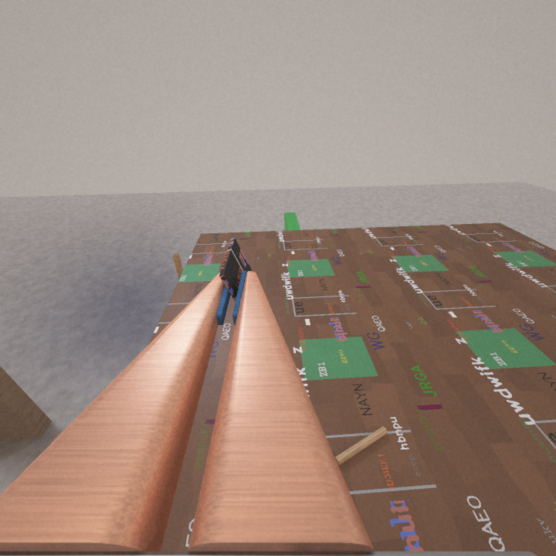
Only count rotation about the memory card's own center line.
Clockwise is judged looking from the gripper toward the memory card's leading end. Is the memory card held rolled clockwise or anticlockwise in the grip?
anticlockwise
